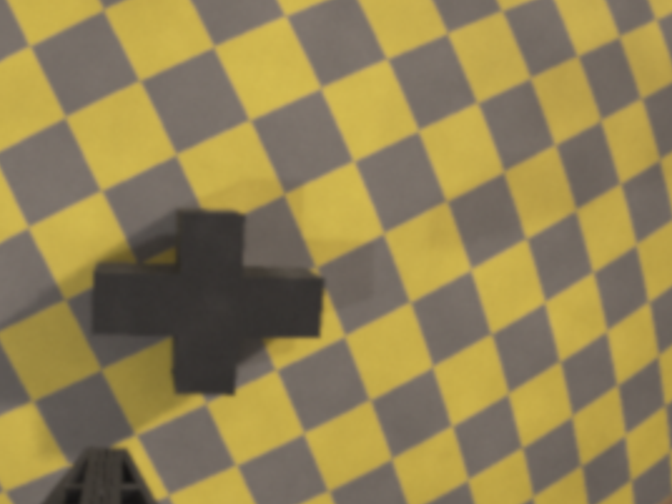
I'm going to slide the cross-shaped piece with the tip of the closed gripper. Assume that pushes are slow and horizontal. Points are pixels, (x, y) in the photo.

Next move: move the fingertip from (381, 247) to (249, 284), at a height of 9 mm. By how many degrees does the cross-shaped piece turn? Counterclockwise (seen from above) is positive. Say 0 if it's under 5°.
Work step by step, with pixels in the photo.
In the photo, it goes mostly left.
The center of mass is at (205, 299).
The push's line passes through the center of mass.
Pushing left, through the center of mass, slides it with almost no turn.
Answer: 0
